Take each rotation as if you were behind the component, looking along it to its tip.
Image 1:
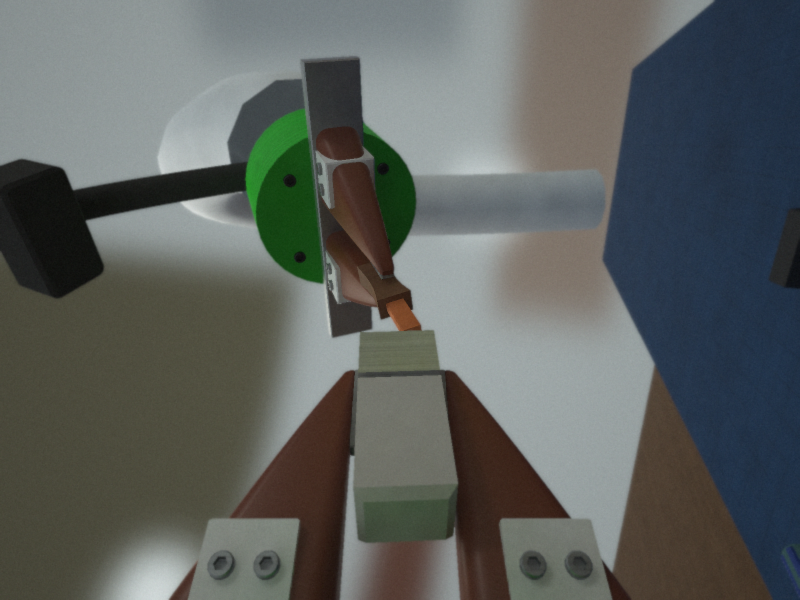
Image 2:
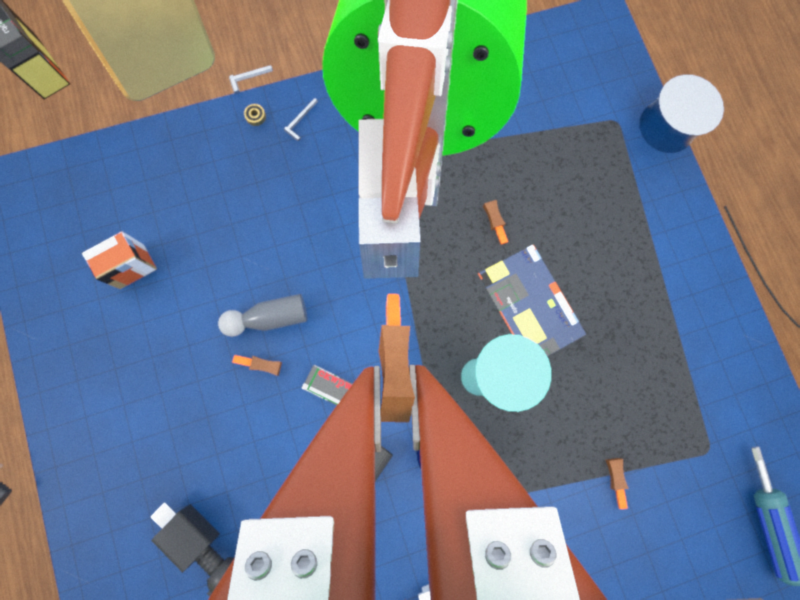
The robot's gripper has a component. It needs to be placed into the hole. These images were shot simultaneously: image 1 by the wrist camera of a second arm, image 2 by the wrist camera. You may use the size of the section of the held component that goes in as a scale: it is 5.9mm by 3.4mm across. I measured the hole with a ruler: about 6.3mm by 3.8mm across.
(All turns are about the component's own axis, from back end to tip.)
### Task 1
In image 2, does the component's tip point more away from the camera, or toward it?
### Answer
Away
